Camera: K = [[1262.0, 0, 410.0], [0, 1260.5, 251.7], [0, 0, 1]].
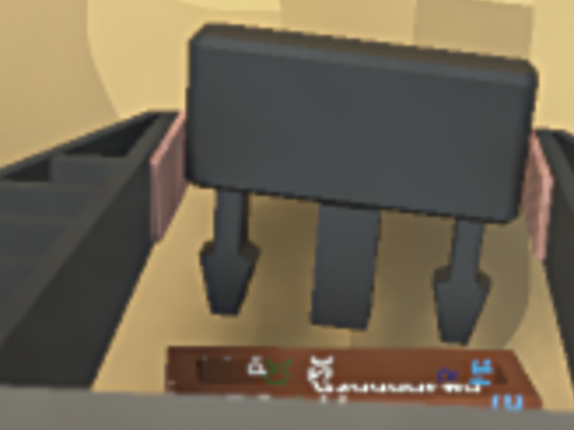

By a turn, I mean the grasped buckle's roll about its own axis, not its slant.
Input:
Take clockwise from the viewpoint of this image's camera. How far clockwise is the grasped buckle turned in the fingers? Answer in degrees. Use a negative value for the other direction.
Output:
4
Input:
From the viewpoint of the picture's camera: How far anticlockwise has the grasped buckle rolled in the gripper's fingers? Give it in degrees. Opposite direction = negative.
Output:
-4
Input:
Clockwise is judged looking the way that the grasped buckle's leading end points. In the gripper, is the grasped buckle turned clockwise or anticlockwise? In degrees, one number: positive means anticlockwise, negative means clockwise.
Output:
-4
